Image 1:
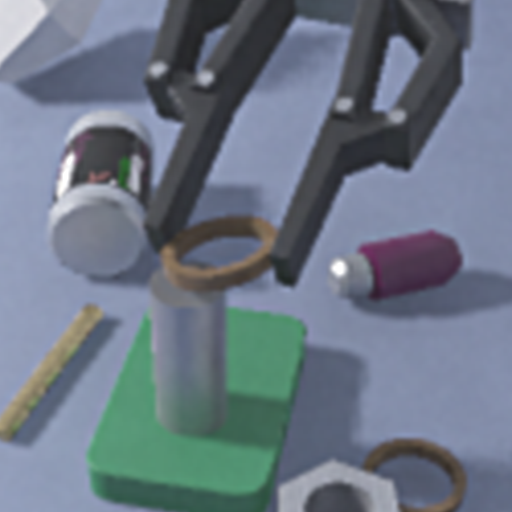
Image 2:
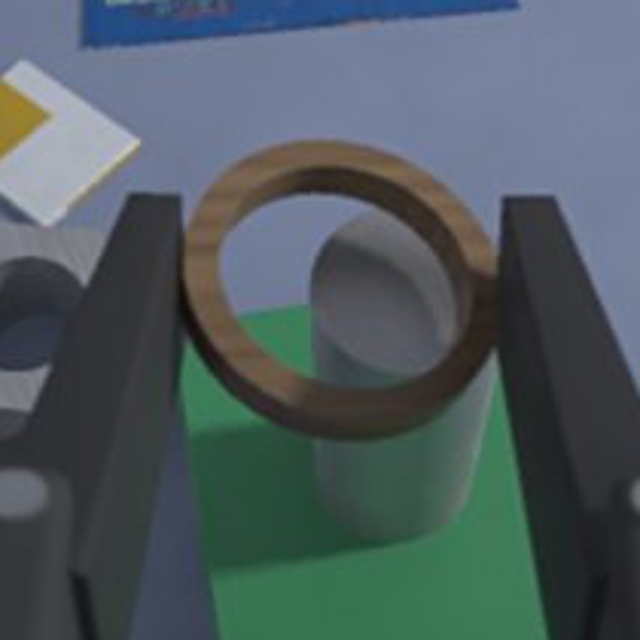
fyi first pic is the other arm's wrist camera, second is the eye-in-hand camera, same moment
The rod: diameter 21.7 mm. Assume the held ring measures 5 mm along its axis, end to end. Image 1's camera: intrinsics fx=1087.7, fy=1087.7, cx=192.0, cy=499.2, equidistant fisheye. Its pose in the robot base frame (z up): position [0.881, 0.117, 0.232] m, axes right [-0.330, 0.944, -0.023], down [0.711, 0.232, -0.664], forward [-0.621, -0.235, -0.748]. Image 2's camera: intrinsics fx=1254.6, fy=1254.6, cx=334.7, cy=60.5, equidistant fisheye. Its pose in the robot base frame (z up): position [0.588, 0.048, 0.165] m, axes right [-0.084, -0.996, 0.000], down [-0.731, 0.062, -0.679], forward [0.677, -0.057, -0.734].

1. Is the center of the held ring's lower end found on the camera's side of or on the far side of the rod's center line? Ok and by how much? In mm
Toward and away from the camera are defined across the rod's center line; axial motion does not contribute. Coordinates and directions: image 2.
Camera's side, 5.9 mm
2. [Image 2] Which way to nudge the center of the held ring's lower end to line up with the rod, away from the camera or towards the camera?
Away
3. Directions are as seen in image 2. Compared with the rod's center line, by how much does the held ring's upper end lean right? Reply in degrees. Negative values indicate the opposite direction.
14
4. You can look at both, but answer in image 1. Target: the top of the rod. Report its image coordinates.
(188, 283)
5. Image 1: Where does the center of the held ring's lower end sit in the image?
(223, 260)
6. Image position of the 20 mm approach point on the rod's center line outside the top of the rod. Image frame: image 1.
(186, 222)
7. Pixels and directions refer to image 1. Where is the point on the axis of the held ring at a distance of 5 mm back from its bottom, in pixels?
(219, 244)
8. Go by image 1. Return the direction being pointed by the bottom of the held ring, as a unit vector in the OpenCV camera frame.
[0.23, 0.72, 0.65]
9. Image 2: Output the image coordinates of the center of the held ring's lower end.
(335, 297)
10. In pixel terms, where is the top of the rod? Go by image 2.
(411, 285)
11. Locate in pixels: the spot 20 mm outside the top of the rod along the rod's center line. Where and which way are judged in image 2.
(421, 170)
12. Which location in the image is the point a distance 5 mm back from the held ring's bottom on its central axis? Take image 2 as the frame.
(348, 271)
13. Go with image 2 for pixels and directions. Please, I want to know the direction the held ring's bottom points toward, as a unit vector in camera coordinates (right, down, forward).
[-0.23, 0.65, 0.72]
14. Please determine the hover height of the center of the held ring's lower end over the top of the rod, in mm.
6.4 mm
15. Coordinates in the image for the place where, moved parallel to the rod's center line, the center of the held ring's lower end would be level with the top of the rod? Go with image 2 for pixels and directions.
(335, 330)
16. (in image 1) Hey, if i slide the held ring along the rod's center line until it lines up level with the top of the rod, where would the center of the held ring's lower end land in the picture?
(223, 279)
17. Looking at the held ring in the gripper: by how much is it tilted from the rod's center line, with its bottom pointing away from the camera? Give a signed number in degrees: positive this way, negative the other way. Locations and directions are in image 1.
-6
